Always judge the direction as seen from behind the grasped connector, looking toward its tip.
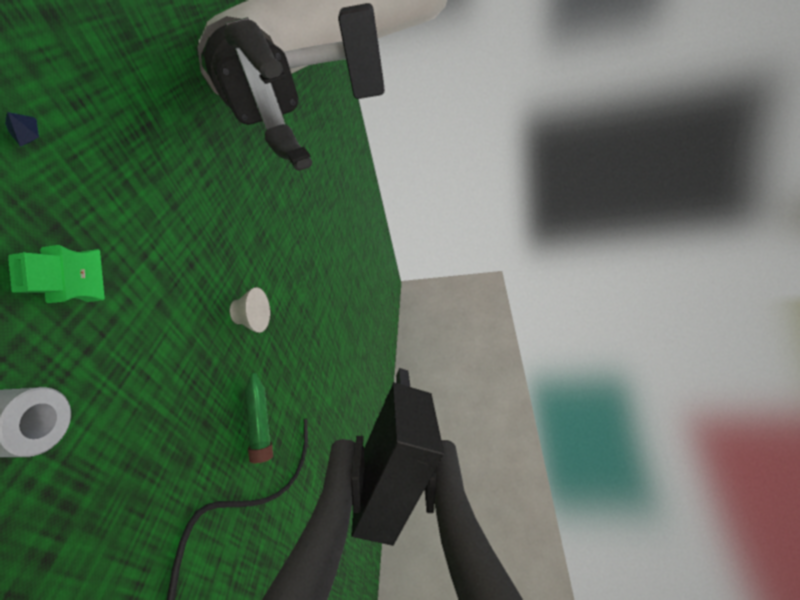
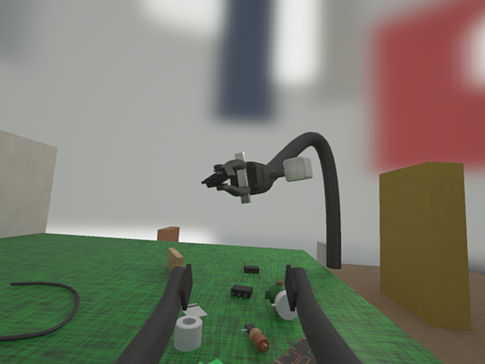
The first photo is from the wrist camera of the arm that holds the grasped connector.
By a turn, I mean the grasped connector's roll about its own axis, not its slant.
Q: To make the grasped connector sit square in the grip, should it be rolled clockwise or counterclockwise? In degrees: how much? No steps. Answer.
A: Counterclockwise, 20°
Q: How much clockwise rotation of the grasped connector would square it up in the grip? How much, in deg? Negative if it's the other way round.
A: -20
